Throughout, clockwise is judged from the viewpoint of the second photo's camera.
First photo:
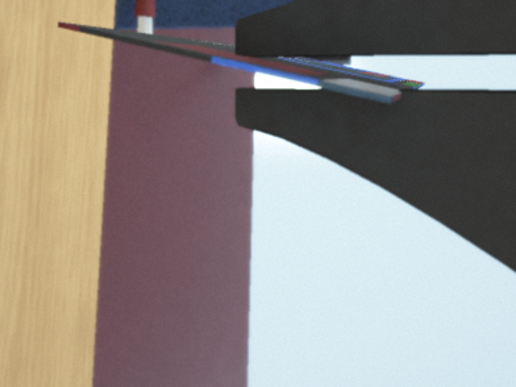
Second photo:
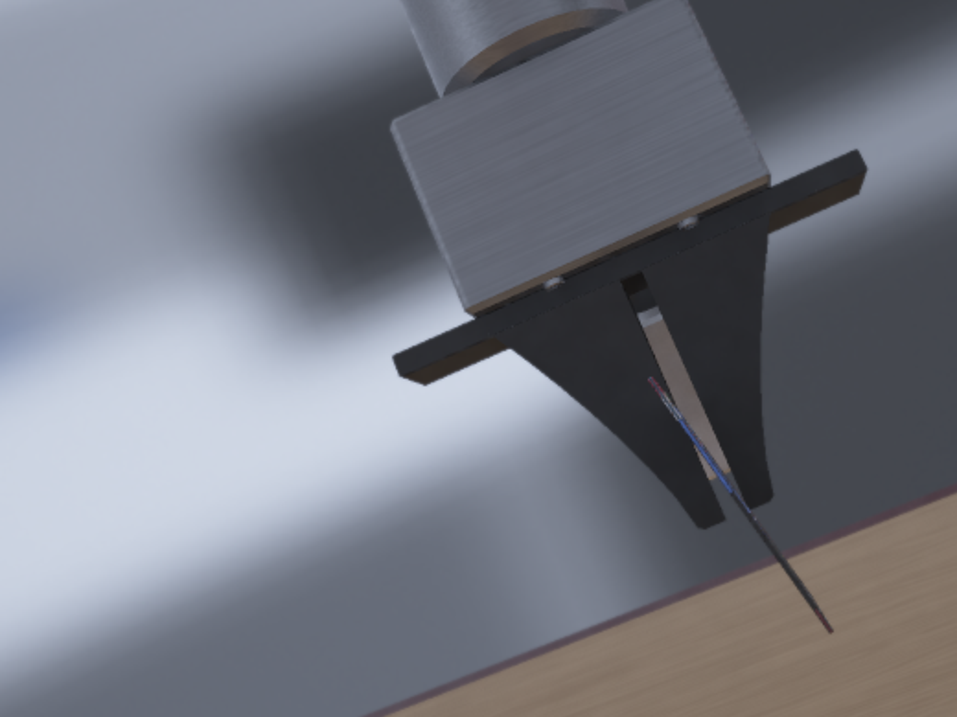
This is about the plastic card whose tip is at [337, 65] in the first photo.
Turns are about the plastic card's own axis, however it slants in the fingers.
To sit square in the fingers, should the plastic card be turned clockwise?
yes

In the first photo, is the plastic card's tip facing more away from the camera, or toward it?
away
